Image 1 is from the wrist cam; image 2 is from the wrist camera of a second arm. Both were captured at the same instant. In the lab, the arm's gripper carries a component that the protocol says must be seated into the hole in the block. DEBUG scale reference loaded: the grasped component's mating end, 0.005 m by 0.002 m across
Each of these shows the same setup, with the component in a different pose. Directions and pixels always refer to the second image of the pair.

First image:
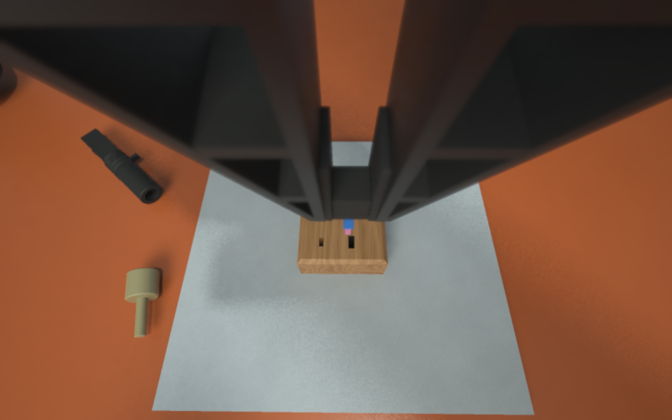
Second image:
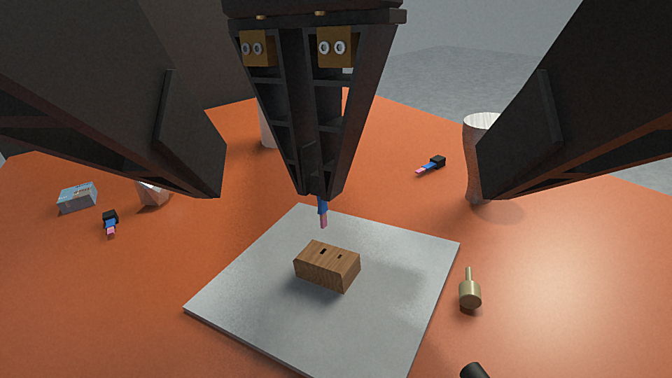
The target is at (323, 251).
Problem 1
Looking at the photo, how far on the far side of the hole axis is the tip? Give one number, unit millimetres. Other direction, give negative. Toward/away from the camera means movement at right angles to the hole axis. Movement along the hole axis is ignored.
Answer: 0.6
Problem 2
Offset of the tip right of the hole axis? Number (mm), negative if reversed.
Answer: 3.0
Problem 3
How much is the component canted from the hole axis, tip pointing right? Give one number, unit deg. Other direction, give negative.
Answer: -4
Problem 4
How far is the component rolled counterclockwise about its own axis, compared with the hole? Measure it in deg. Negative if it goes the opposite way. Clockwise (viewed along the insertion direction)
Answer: 0
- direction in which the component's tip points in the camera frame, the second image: [0.04, 0.91, 0.42]
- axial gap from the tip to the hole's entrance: 19.6 mm

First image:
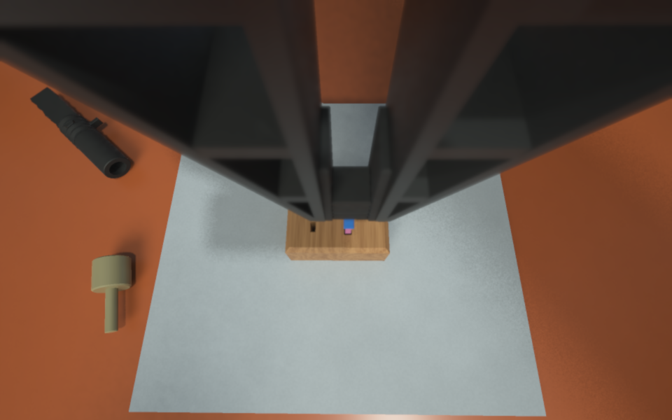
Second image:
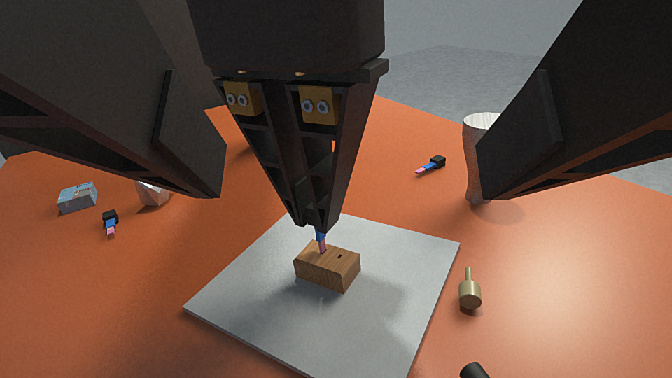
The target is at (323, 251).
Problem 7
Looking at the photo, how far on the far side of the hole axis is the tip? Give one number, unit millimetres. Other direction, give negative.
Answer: 0.0
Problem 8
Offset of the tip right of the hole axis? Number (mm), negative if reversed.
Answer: 0.0
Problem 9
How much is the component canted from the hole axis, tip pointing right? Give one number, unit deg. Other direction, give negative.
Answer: 0
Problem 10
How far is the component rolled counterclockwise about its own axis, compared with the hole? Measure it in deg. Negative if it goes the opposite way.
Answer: 0
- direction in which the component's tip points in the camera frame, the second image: [0.10, 0.85, 0.51]
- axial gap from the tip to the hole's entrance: 0.2 mm

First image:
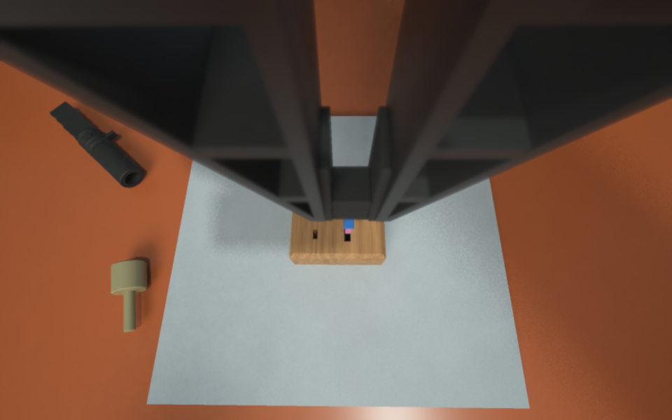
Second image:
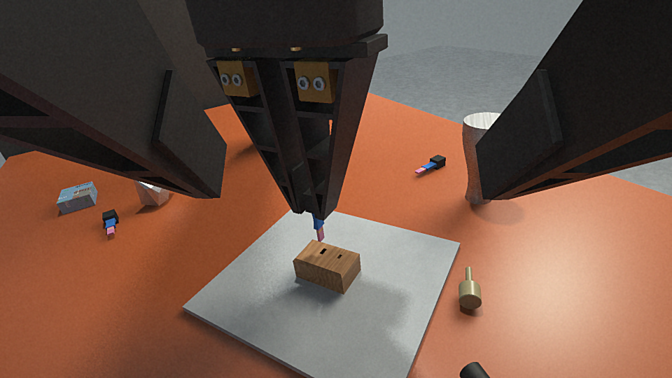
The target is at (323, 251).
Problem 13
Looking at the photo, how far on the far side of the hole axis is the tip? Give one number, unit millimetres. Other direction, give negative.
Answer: 0.0
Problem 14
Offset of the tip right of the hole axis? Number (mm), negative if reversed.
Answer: 0.0
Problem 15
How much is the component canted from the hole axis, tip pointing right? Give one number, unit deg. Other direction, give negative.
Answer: 0
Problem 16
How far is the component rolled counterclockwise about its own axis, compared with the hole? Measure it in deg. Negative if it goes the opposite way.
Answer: 0
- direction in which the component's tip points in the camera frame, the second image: [0.10, 0.85, 0.51]
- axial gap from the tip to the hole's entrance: 10.2 mm

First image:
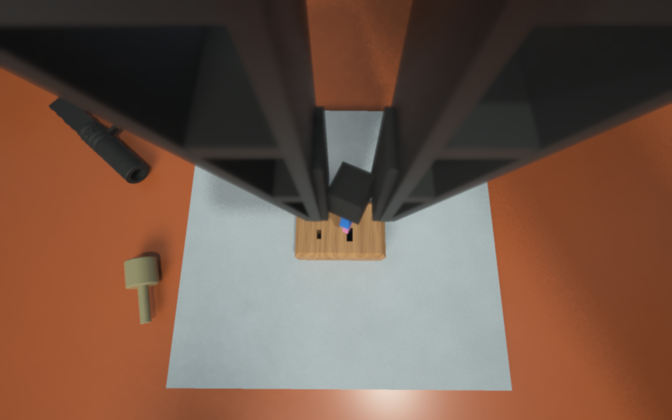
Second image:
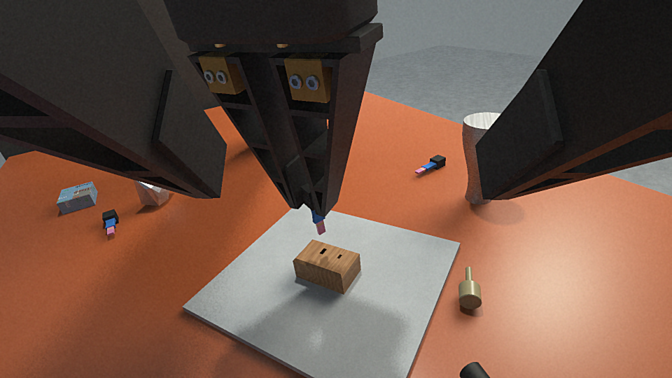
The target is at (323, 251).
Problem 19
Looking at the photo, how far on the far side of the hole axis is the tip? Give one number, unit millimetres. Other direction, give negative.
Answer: -0.8
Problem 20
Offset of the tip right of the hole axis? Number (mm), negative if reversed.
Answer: 1.1
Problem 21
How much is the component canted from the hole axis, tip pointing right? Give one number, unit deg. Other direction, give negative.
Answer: 3
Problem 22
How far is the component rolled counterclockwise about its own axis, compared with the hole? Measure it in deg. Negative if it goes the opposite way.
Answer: -25
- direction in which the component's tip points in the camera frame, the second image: [0.14, 0.80, 0.59]
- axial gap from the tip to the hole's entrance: 16.2 mm

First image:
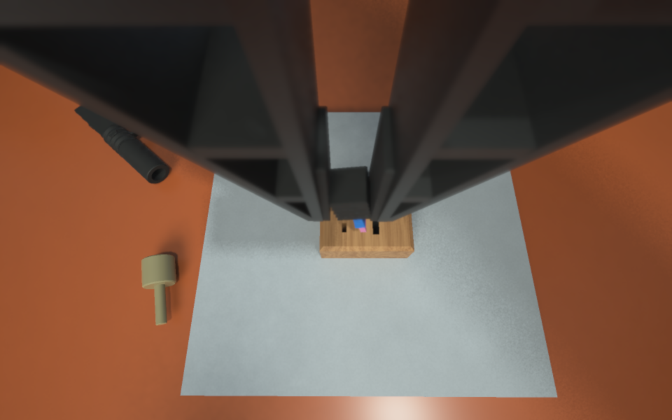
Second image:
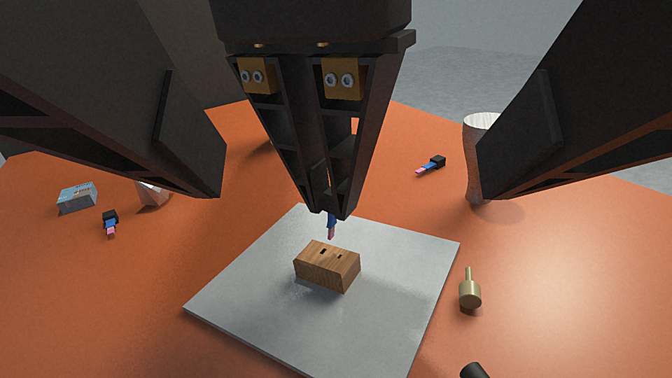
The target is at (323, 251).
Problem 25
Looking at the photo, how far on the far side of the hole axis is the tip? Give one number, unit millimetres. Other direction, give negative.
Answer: -1.4
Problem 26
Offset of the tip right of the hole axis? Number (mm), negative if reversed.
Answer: 6.3
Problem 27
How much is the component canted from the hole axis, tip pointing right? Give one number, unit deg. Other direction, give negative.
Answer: -9
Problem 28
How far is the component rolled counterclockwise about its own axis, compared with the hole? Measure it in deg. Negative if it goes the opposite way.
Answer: 0
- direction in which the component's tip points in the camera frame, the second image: [-0.06, 0.81, 0.58]
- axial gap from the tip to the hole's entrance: 11.5 mm
